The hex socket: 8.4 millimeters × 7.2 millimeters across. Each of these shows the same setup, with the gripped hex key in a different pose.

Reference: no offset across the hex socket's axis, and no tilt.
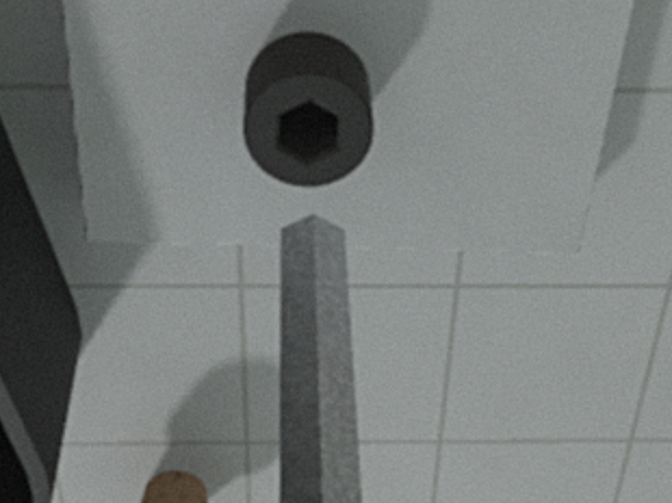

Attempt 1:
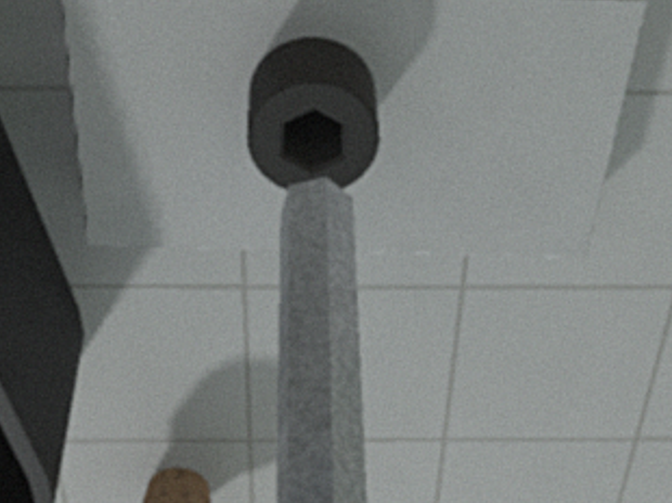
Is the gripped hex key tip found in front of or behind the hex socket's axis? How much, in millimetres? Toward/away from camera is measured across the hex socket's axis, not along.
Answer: 5.0 mm in front
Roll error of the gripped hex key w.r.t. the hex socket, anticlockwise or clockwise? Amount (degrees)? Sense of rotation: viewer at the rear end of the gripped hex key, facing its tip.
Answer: 12° clockwise

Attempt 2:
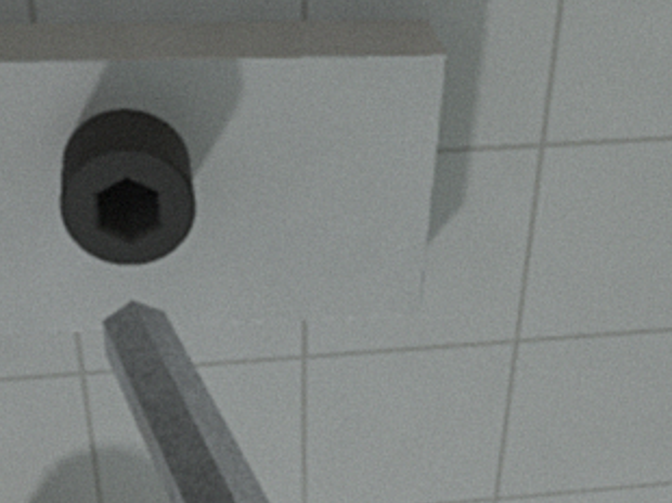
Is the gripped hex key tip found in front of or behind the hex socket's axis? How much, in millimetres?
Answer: 4.9 mm behind
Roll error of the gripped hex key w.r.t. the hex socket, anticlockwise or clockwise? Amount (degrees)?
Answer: 0°

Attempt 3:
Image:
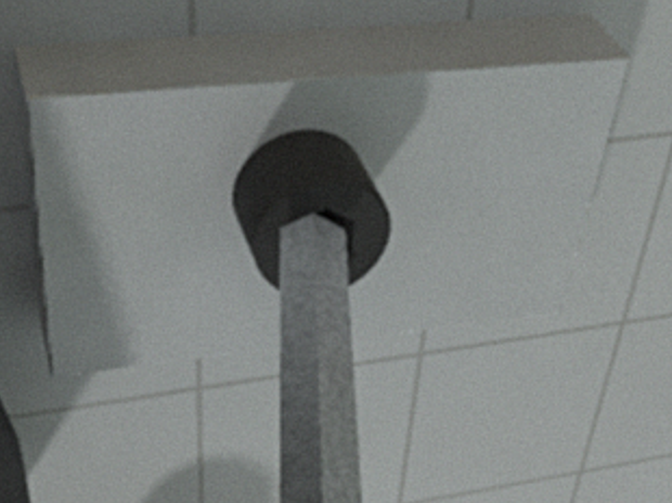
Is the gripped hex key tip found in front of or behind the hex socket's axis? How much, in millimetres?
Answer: 2.9 mm in front
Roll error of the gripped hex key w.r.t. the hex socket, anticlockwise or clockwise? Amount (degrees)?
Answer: 2° anticlockwise

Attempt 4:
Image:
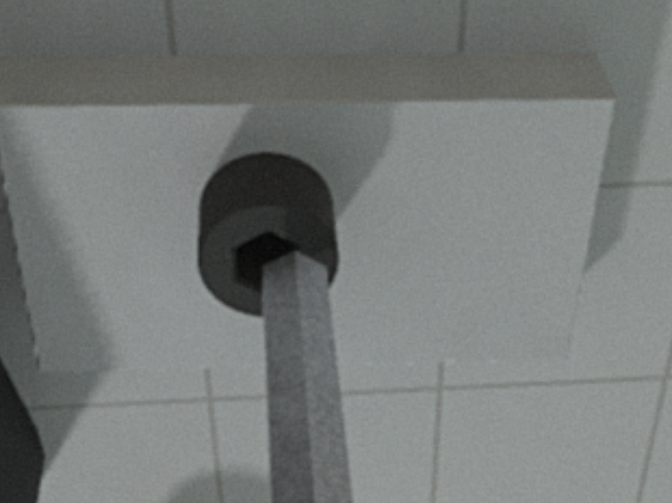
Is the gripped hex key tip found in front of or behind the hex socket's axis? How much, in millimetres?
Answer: 0.1 mm in front
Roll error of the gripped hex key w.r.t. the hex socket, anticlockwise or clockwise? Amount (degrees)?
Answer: 2° clockwise

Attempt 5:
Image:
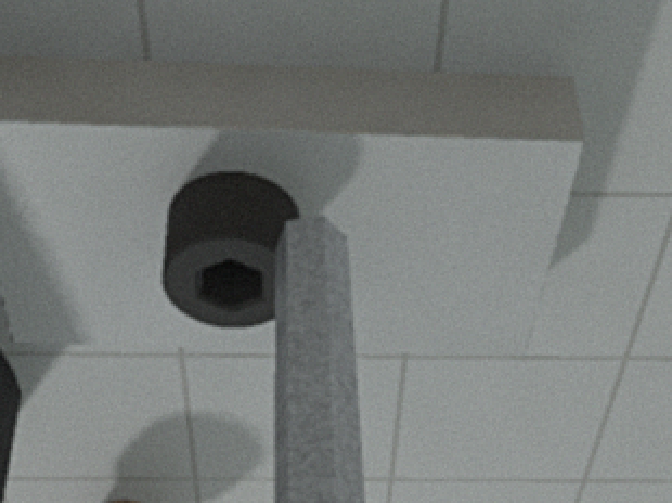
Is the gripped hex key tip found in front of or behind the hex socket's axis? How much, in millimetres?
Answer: 10.1 mm in front
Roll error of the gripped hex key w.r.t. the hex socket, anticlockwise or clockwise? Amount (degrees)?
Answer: 16° clockwise
